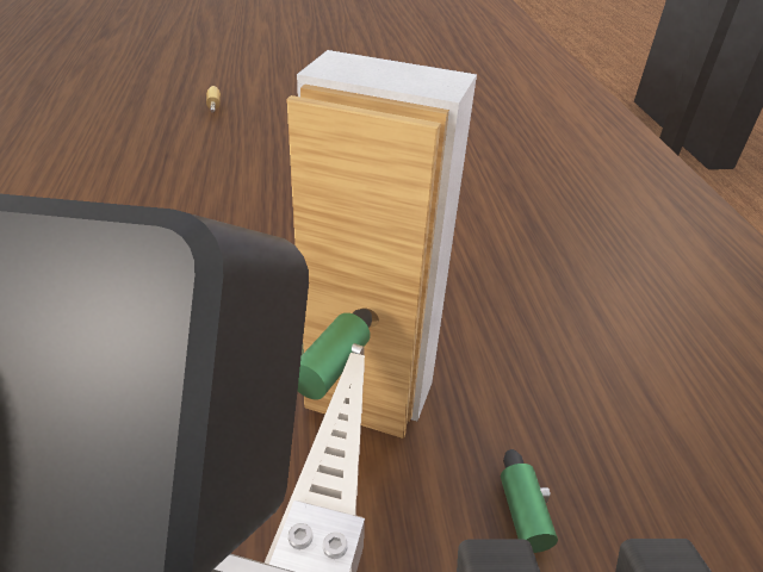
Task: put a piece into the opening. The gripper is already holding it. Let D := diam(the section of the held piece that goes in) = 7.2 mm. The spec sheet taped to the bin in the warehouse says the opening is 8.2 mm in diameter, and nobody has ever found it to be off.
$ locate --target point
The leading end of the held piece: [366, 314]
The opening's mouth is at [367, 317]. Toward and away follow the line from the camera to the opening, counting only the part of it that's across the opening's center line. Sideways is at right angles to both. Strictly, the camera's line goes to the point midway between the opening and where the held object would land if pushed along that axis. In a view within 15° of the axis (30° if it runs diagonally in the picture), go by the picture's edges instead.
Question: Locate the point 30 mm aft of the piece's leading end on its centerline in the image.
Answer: [318, 369]

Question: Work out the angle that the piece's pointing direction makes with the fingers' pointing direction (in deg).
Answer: 14°

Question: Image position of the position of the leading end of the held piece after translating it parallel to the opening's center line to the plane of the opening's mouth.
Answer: [369, 308]

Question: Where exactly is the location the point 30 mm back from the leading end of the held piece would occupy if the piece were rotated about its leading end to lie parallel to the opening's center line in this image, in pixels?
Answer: [330, 377]

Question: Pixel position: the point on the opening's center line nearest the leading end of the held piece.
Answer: [364, 323]

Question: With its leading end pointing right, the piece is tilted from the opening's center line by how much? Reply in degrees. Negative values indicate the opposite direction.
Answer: +9

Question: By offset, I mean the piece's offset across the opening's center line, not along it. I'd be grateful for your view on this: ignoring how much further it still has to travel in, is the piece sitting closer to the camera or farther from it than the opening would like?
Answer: closer

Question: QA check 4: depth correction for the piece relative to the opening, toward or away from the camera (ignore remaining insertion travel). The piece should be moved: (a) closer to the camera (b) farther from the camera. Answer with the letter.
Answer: b
